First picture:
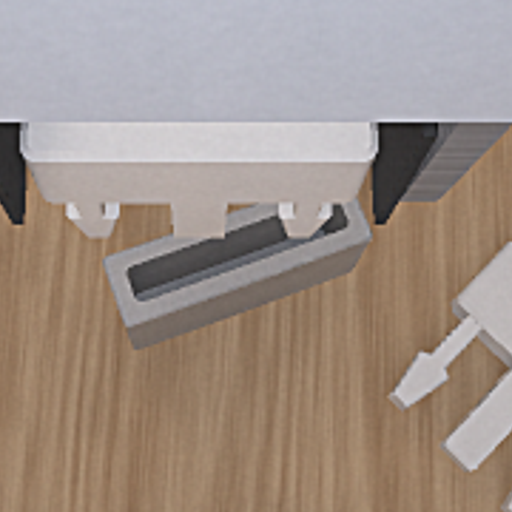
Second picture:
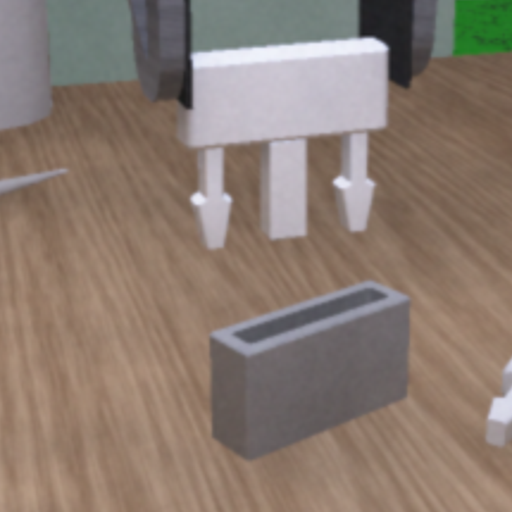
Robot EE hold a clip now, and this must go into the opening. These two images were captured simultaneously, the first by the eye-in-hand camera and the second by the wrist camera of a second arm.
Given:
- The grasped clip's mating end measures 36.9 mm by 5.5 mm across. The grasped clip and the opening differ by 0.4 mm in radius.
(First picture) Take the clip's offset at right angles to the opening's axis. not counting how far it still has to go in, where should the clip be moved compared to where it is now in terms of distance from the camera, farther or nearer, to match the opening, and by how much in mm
farther, 1.3 mm
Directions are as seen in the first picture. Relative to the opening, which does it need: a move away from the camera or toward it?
away
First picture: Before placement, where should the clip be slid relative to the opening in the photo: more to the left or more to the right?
It should be slid more to the right.
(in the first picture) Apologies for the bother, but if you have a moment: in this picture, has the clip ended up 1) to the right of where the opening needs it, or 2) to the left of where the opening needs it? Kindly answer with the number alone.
2
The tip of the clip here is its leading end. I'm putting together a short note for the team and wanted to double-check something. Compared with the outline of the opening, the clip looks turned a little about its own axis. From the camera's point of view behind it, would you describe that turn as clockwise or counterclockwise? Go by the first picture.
Clockwise
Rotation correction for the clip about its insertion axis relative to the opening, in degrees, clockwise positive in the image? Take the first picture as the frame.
-20
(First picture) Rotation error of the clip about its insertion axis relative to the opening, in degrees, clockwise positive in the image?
+20
